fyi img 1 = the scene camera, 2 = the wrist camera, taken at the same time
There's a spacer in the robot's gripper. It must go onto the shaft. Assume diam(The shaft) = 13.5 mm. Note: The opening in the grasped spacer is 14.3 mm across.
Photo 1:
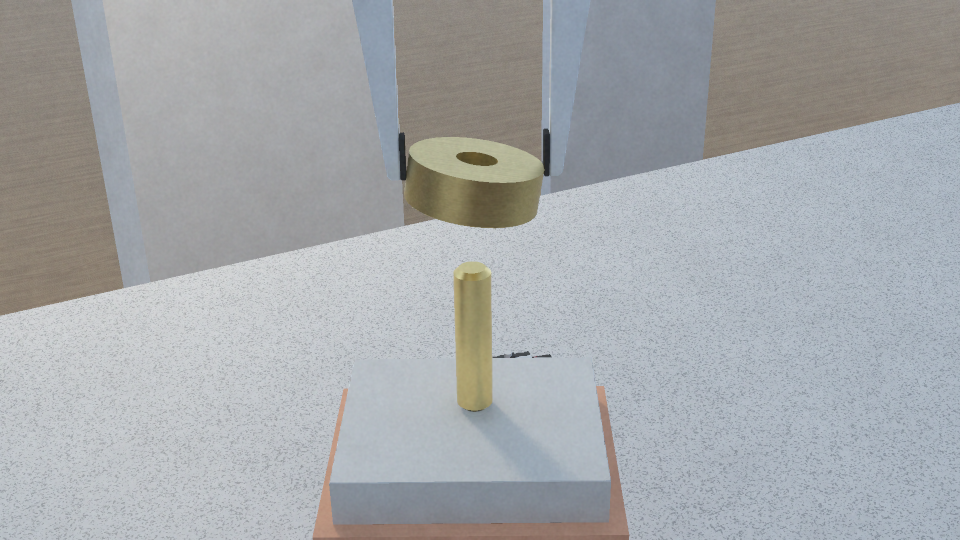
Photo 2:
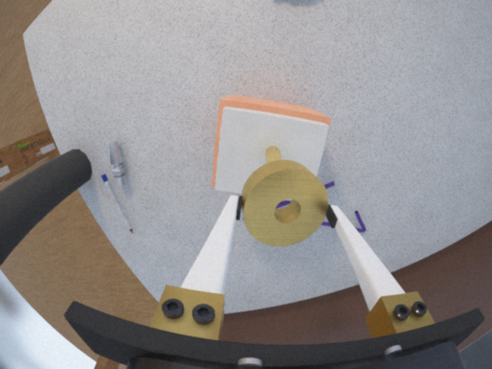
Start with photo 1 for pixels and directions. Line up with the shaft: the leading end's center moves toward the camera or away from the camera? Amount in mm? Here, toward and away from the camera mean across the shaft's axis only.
2 mm away
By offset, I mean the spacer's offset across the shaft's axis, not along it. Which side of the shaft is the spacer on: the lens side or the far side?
the lens side
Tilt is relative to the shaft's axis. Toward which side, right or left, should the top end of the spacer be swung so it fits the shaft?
left
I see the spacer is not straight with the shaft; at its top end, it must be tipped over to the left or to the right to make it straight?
It must be tipped to the left.
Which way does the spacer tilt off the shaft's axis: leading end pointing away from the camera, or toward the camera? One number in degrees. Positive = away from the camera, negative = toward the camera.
-3
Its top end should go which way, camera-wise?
Toward the camera.
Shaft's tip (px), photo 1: [472, 267]
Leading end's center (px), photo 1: [470, 202]
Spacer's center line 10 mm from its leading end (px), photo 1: [474, 175]
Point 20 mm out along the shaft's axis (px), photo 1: [471, 215]
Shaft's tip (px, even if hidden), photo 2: [277, 177]
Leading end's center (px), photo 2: [280, 198]
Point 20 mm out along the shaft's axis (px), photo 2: [280, 190]
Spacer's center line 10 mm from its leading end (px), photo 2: [284, 206]
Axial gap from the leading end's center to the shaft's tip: 26 mm
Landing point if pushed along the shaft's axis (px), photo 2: [277, 180]
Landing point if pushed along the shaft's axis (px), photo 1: [472, 269]
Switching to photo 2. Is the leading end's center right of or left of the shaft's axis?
Left
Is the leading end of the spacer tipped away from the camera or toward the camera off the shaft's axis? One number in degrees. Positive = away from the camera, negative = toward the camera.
0
